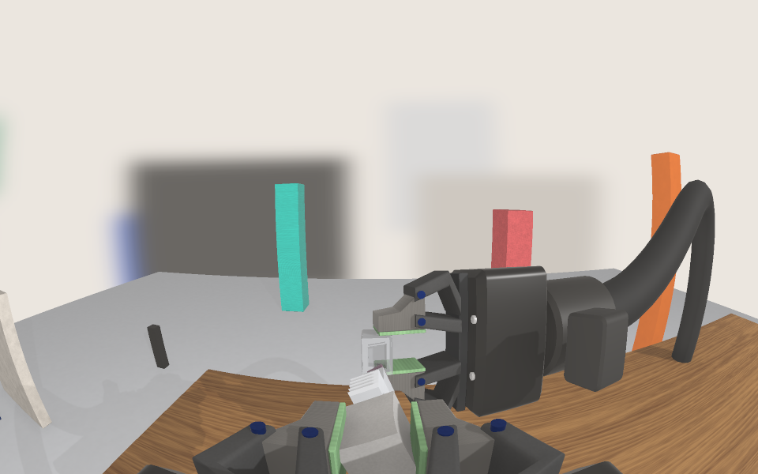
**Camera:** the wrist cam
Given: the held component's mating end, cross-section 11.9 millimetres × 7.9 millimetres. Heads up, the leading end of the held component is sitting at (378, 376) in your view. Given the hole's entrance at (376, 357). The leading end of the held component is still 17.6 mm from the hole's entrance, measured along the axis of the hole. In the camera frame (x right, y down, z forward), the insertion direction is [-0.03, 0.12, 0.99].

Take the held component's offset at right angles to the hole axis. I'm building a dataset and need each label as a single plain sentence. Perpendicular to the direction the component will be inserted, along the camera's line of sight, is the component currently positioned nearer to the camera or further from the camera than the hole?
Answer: It is positioned further from the camera.
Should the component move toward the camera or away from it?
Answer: toward
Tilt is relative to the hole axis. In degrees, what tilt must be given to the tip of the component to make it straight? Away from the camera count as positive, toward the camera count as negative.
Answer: +5°
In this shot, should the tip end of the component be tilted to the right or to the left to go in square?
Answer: It should be tilted to the left.
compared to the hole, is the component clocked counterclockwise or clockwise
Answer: counterclockwise
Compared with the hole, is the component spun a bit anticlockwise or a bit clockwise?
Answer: anticlockwise
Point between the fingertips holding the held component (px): (378, 429)
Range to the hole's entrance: 16.3 cm
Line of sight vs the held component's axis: 26°
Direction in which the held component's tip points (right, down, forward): [0.01, 0.02, 1.00]
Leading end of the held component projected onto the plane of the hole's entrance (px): (377, 364)
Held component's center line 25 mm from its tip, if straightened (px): (381, 397)
